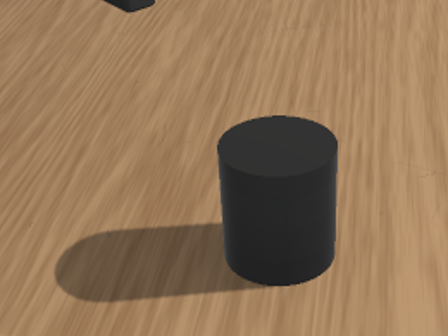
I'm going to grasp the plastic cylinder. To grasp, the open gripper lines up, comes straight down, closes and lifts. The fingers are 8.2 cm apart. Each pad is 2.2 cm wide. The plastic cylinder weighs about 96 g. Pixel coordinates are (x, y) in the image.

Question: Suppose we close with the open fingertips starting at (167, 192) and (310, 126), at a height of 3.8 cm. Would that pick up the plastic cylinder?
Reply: No
